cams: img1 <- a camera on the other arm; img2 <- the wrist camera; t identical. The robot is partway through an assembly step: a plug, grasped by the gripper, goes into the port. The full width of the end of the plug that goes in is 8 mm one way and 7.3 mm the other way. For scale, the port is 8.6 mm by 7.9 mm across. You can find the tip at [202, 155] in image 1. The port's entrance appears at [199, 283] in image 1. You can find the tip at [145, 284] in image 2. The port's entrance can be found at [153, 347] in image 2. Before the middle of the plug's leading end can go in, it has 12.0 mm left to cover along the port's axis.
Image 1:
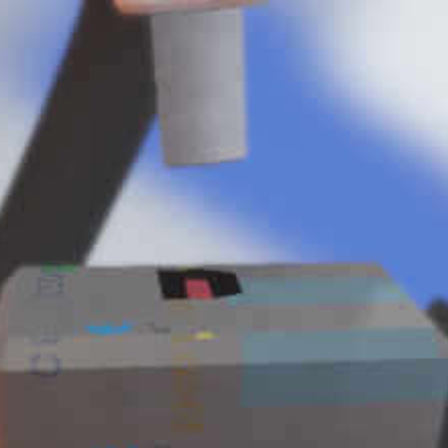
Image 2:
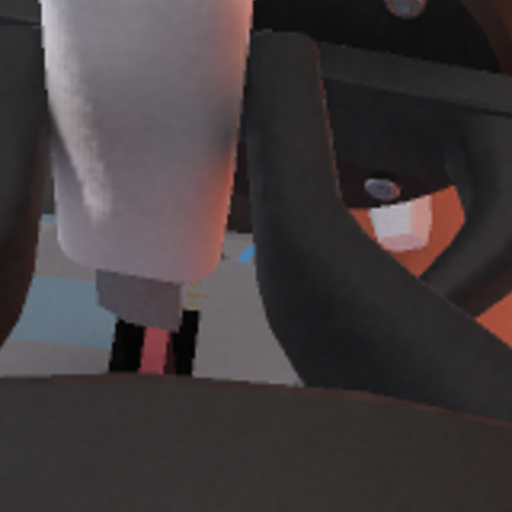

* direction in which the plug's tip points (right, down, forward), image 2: [-0.01, 0.67, 0.74]
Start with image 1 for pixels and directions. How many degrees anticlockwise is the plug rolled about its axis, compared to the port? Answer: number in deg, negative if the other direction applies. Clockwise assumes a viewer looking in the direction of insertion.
-2
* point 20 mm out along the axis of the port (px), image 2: [138, 235]
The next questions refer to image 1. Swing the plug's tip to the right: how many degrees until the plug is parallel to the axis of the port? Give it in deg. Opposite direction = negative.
-4
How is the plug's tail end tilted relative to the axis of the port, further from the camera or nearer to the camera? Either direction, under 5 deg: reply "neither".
neither
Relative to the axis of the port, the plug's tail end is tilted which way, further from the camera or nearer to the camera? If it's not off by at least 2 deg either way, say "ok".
ok
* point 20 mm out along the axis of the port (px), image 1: [204, 57]
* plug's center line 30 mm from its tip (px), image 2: [149, 73]
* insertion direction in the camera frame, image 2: [0.07, 0.67, 0.74]
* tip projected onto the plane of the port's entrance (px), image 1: [199, 283]
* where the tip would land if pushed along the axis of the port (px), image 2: [153, 347]
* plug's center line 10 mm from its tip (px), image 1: [195, 31]
